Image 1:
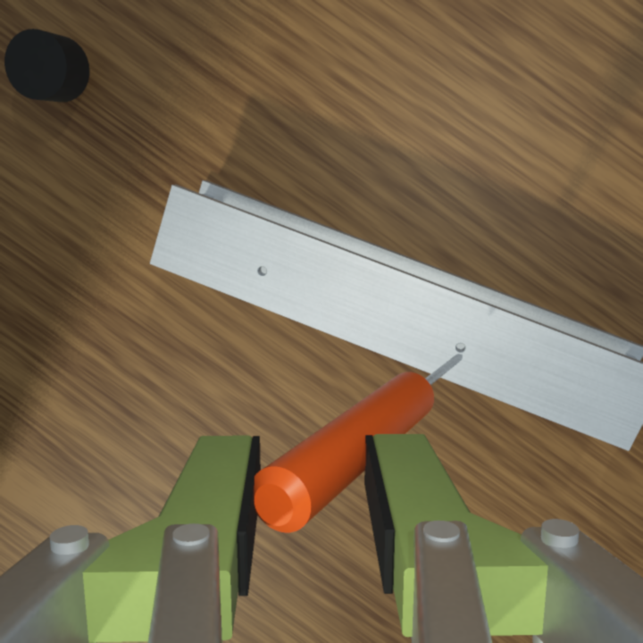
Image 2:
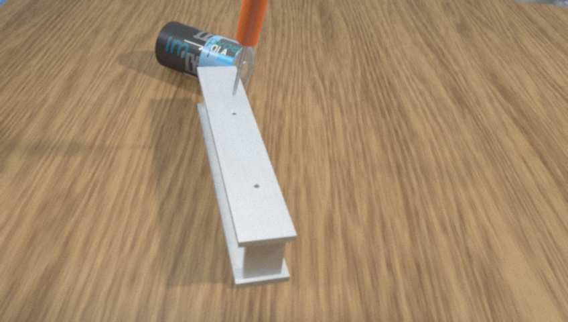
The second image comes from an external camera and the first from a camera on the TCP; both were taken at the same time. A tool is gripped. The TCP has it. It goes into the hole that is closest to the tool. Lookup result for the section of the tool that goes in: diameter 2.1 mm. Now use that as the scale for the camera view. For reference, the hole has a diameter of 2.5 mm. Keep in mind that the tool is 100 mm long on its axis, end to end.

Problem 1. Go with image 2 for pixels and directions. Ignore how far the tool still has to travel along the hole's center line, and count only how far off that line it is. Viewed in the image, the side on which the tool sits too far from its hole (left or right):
Left
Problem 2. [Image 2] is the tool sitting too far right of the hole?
no
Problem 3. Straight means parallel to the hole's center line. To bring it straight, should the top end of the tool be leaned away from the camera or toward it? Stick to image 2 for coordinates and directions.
Lean it 14 degrees away from the camera.
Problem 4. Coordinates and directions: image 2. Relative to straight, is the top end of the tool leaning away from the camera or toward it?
It leans 14 degrees toward the camera.
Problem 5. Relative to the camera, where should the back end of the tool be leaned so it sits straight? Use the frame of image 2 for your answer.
Away from the camera
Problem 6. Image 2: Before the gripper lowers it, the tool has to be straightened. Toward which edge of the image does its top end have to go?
Left
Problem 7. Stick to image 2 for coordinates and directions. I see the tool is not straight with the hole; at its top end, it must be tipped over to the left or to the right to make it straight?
It must be tipped to the left.
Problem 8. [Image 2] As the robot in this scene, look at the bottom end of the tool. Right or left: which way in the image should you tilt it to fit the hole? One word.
right
